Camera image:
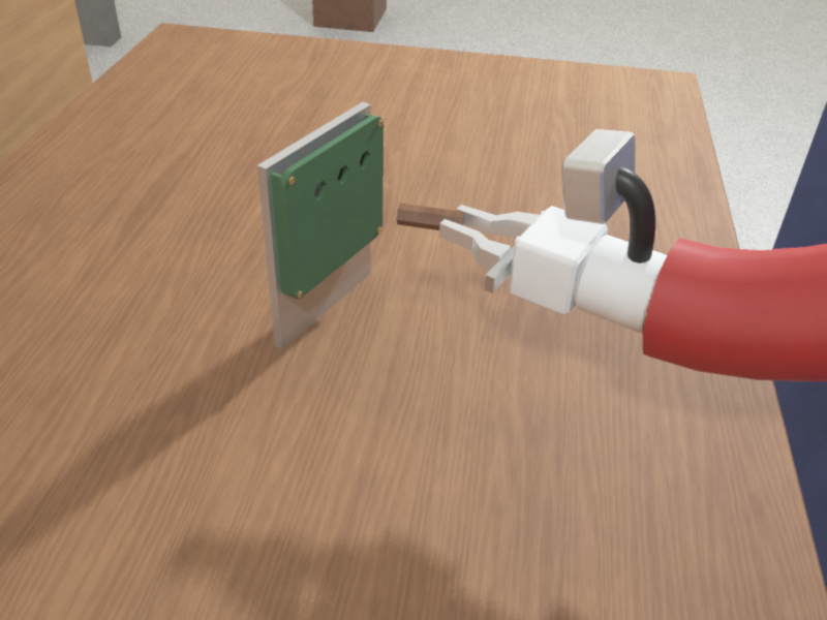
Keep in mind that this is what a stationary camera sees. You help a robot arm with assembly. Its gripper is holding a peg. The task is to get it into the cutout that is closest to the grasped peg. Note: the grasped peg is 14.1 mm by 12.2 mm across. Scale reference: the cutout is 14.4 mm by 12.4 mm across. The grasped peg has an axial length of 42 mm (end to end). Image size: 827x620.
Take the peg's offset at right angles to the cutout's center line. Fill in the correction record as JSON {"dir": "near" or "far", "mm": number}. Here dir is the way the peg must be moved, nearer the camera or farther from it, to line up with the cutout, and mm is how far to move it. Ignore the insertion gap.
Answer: {"dir": "far", "mm": 2.8}

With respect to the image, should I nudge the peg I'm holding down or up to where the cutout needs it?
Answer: down

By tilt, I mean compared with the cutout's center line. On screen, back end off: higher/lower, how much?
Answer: Higher, 12°

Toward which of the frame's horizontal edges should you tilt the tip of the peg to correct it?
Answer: Toward the top edge

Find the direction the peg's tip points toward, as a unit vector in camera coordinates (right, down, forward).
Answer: [-0.98, -0.15, 0.12]

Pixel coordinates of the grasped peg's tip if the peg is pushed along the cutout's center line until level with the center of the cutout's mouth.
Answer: [320, 184]

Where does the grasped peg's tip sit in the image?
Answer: [398, 213]

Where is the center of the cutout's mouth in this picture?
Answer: [320, 190]

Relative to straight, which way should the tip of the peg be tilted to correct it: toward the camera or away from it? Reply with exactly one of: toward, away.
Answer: away

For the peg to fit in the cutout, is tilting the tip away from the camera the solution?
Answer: Yes

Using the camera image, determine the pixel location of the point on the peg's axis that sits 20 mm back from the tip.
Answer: [428, 218]

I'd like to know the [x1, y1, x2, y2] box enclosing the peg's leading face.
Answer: [396, 203, 400, 224]

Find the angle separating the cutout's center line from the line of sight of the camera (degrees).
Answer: 58 degrees

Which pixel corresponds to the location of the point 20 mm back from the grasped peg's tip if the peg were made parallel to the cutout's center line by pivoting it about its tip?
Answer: [424, 223]

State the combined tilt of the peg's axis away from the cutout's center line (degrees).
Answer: 21 degrees
